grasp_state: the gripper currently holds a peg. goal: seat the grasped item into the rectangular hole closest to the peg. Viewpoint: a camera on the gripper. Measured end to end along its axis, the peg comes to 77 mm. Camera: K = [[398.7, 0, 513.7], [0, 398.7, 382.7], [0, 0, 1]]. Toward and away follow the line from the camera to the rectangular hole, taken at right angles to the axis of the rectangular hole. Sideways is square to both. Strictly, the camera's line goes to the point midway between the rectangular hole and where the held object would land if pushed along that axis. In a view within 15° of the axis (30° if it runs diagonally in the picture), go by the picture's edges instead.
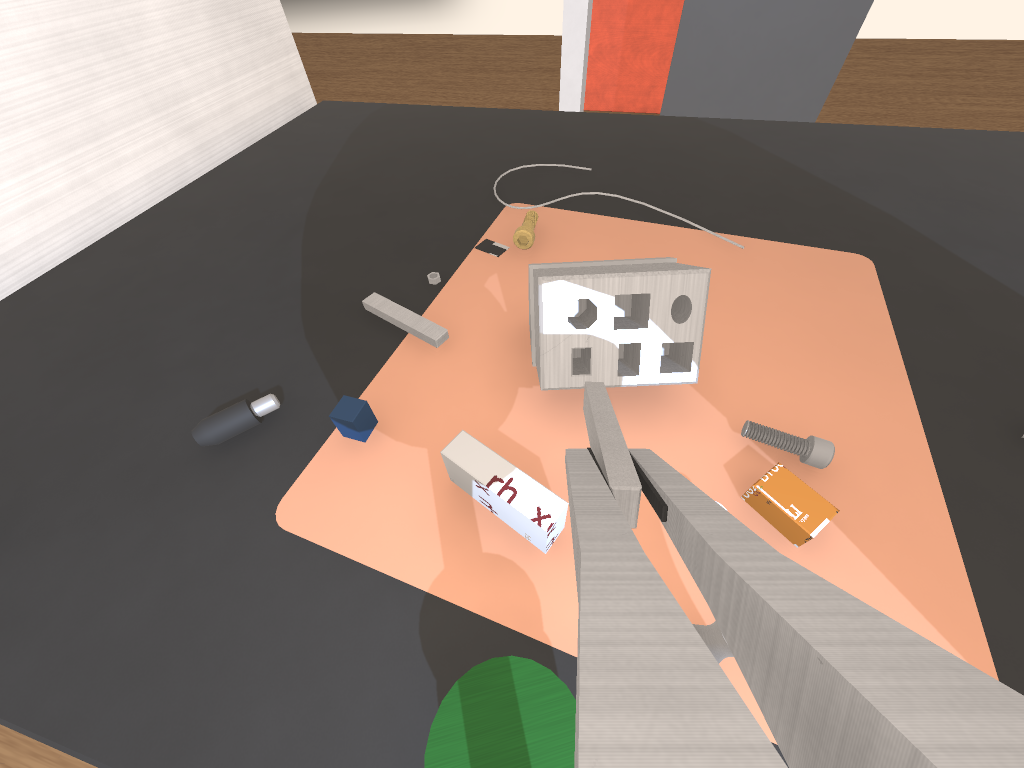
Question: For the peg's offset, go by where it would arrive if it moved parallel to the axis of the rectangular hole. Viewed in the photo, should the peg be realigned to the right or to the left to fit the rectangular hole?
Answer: Right

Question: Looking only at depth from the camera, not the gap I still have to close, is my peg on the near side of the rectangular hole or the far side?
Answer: It's on the far side.

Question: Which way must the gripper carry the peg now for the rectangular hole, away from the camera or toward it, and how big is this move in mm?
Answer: Toward the camera, 1.1 mm.
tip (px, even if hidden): (593, 395)
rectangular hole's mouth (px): (581, 362)
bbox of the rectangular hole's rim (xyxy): [572, 348, 591, 375]
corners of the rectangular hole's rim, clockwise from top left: (572, 349), (591, 348), (590, 374), (572, 375)
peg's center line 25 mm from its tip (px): (599, 419)
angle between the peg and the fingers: 9°
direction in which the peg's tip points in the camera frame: [0.08, -0.35, 0.93]
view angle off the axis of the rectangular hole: 20°
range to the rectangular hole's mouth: 21.5 cm
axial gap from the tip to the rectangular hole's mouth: 41.2 mm
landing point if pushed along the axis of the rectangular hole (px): (578, 366)
